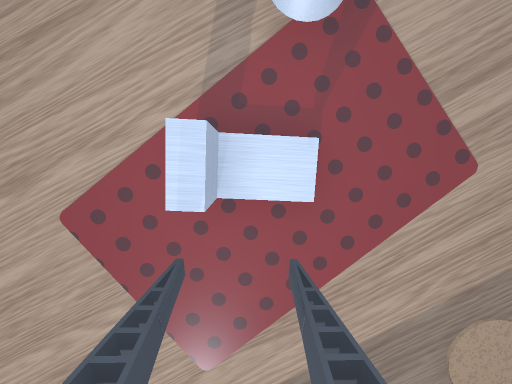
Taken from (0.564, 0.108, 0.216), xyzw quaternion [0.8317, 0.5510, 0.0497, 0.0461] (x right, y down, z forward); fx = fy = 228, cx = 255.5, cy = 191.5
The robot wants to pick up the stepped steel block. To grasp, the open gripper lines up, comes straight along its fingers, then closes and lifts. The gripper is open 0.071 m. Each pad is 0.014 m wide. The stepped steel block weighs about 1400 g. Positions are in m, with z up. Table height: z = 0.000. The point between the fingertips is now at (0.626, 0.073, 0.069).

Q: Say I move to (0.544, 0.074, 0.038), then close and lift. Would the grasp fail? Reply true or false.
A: false

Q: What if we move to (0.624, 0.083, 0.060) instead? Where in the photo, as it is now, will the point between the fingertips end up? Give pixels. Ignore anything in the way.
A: (249, 252)

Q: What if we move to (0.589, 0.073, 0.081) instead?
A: (211, 222)

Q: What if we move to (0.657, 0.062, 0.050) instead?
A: (240, 294)

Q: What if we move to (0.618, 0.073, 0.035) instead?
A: (235, 239)

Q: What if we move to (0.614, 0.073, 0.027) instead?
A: (233, 231)

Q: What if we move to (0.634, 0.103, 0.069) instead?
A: (281, 259)

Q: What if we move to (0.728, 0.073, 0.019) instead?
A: (282, 335)

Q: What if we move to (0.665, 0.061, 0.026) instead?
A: (244, 286)
